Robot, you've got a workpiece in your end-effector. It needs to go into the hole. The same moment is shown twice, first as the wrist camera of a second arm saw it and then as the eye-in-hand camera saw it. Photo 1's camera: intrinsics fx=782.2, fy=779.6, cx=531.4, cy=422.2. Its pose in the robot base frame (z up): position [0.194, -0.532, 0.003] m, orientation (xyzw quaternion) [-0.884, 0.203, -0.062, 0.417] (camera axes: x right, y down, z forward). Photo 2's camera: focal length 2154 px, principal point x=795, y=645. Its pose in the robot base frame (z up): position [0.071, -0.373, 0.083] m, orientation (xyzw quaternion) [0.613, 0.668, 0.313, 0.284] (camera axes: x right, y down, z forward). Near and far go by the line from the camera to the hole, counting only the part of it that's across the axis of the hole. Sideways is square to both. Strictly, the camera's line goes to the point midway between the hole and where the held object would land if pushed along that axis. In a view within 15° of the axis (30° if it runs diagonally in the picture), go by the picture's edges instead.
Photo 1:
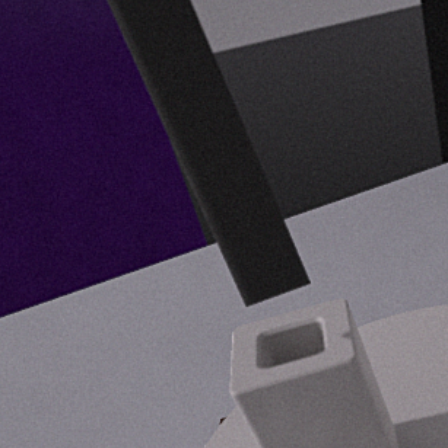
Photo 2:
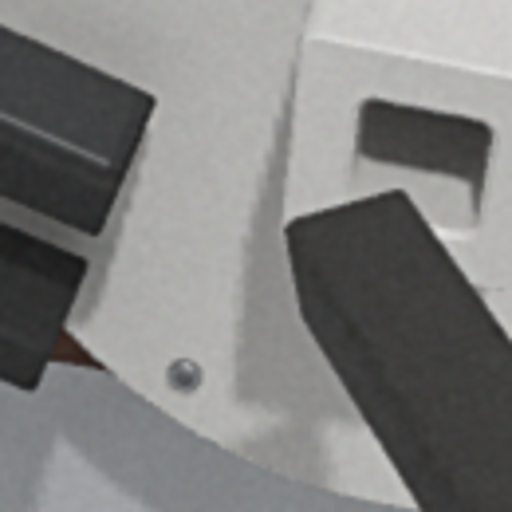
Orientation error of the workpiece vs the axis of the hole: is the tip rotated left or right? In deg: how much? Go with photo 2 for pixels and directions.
26° left
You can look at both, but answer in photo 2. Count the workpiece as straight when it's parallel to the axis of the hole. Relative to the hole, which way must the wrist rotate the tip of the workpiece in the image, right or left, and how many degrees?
Right, 26 degrees
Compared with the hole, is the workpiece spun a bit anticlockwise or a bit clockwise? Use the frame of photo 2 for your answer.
anticlockwise
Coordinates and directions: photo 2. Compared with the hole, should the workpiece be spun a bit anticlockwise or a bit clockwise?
clockwise
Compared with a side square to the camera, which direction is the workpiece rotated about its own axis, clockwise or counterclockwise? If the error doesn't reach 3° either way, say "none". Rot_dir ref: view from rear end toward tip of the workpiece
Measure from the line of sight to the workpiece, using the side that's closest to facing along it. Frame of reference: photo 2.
clockwise
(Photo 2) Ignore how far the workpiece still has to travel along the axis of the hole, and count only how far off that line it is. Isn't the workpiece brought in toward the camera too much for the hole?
No
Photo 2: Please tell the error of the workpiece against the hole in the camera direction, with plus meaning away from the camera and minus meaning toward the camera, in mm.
+2.2 mm
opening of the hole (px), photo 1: x=291, y=342
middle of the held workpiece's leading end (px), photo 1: x=277, y=295
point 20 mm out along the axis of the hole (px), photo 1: x=251, y=251
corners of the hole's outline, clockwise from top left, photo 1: x=259, y=334, x=320, y=317, x=324, y=350, x=259, y=368
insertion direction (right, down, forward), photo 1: [0.15, 0.74, 0.66]
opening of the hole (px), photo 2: x=418, y=171
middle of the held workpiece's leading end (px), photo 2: x=354, y=257
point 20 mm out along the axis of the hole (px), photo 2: x=396, y=296
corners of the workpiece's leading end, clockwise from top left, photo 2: x=282, y=221, x=407, y=185, x=422, y=291, x=303, y=327
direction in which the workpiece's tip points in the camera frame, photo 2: [-0.48, -0.64, 0.61]
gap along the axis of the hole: 12.6 mm
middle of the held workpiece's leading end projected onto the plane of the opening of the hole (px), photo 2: x=370, y=180
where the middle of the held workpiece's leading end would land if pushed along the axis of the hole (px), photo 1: x=302, y=351
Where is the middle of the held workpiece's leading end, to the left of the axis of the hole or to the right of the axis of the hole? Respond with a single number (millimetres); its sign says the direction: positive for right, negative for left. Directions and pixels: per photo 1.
1.2
